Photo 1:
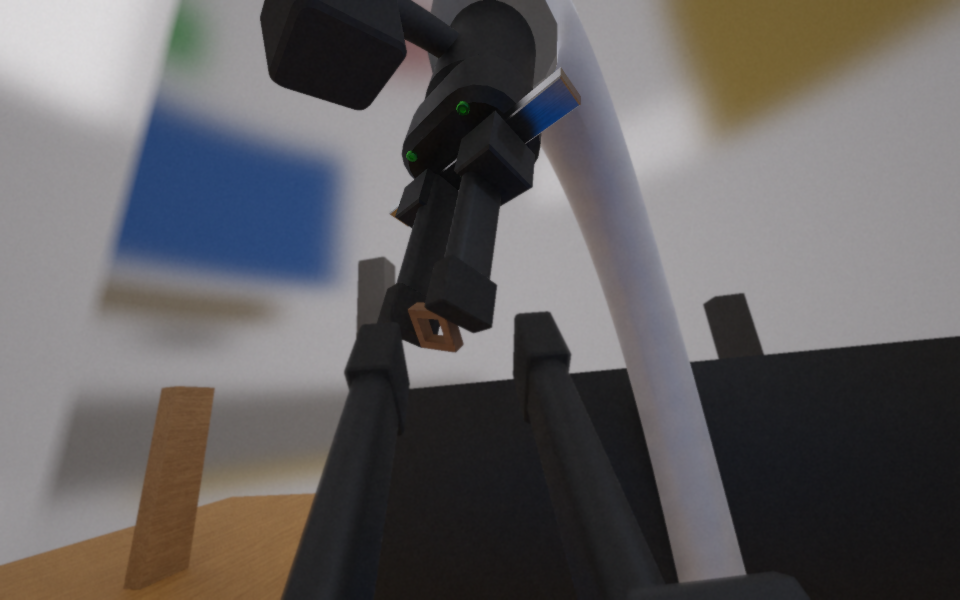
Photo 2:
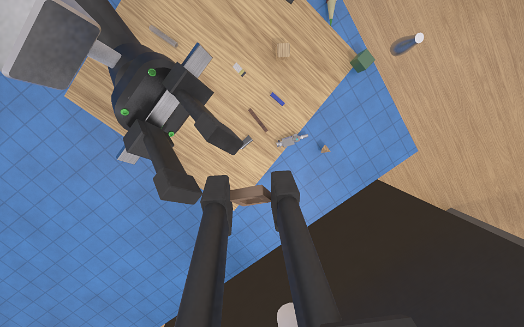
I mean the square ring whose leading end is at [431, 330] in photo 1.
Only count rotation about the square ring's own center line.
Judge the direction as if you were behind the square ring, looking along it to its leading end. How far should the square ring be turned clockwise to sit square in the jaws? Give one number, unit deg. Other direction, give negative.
19
